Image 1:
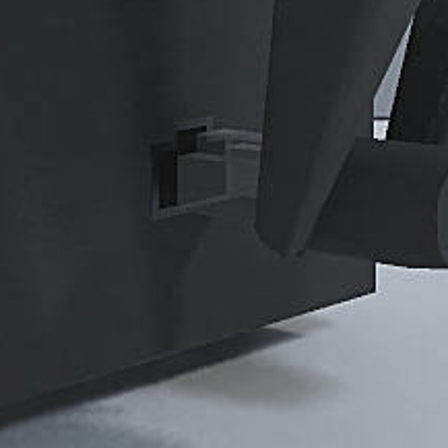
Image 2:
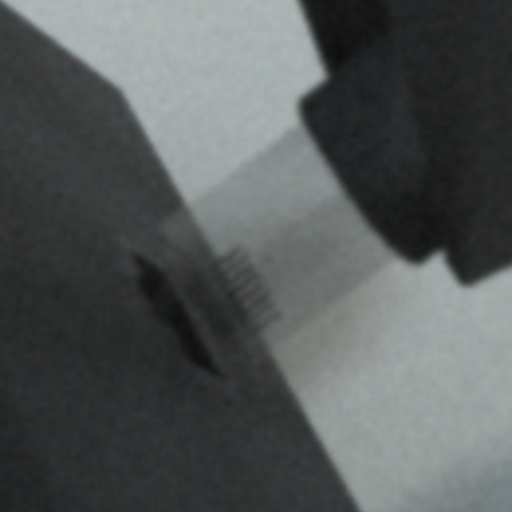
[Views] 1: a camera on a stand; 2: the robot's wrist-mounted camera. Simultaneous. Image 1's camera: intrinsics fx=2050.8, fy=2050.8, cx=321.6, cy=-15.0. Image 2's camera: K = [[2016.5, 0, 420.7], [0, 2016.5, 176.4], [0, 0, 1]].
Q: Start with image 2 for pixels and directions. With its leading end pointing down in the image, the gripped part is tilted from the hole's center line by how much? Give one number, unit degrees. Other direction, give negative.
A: 0
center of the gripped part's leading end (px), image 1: (209, 176)
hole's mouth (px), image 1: (192, 173)
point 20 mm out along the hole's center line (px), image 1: (317, 191)
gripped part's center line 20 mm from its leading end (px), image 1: (336, 193)
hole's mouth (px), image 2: (176, 315)
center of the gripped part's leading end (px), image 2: (204, 295)
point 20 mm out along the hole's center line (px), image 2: (376, 169)
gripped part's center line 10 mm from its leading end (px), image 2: (304, 223)
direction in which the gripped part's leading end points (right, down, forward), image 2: [-0.80, 0.59, 0.11]
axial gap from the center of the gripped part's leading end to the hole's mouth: 2.8 mm
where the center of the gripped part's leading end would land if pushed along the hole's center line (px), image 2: (177, 316)
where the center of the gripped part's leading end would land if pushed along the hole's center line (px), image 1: (192, 173)
